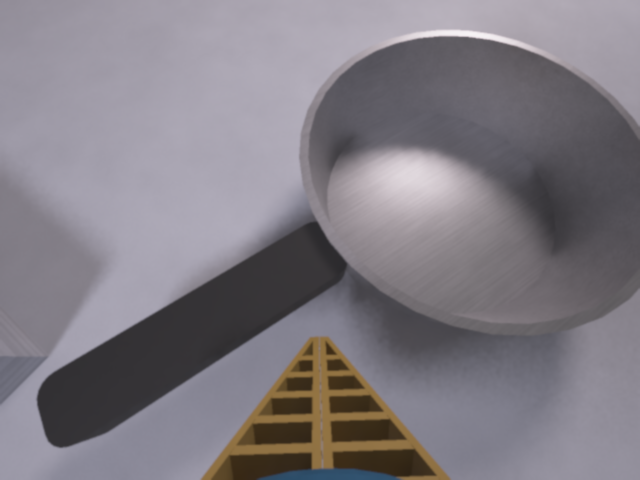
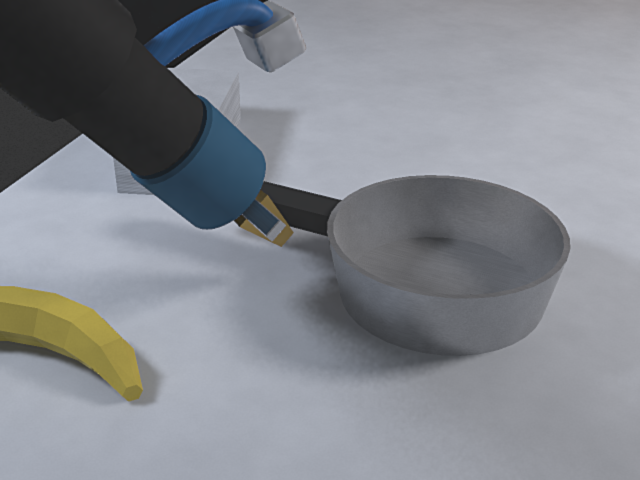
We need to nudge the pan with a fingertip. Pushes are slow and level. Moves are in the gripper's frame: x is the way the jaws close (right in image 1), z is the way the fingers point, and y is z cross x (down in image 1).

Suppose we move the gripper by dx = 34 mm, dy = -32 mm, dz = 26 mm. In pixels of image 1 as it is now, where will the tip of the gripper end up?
(402, 237)

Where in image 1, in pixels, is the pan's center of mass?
(435, 195)

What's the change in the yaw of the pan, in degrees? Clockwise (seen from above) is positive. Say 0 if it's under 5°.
0

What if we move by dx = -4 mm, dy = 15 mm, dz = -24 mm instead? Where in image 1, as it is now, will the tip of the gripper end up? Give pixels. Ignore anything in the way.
(309, 452)

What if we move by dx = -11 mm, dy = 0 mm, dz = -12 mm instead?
(284, 378)

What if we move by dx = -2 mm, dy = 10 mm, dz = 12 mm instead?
(313, 352)

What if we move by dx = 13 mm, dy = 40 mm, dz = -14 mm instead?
(361, 474)
